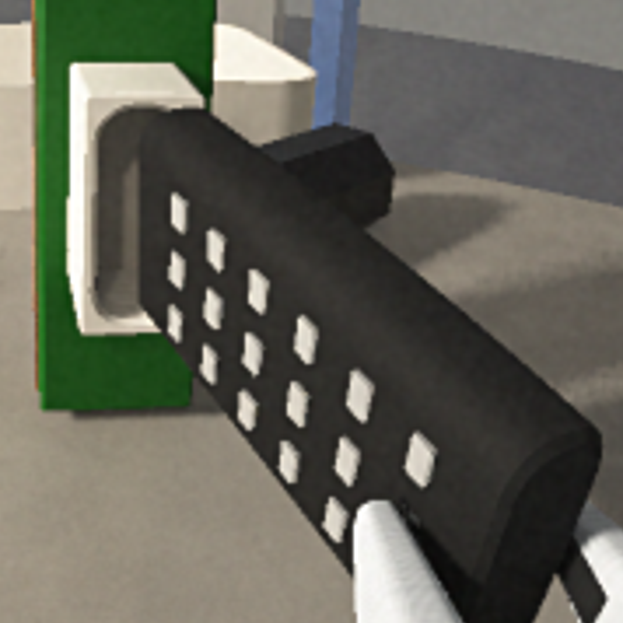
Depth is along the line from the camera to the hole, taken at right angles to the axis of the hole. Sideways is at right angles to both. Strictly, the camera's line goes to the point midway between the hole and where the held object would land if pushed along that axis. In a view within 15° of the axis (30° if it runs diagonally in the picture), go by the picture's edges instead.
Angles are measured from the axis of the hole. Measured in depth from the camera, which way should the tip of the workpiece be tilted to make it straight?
Away from the camera
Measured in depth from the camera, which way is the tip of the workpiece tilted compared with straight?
Toward the camera
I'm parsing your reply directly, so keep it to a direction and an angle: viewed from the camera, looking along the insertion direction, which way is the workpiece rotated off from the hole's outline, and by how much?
counterclockwise 4°
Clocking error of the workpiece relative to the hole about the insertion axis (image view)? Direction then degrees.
CCW 4 deg
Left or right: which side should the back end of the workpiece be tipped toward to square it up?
Left
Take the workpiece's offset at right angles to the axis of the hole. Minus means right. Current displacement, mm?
-5.9 mm
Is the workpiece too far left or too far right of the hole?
right
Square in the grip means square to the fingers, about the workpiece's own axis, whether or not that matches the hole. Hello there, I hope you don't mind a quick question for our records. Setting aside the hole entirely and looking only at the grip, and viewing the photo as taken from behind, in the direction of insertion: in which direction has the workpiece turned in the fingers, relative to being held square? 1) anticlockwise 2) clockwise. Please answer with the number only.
1
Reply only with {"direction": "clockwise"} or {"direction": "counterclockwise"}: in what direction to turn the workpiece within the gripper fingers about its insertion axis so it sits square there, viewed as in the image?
{"direction": "clockwise"}
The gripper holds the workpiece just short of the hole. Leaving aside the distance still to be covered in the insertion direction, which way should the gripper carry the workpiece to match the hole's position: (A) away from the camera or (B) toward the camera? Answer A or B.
A
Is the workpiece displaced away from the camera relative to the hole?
No
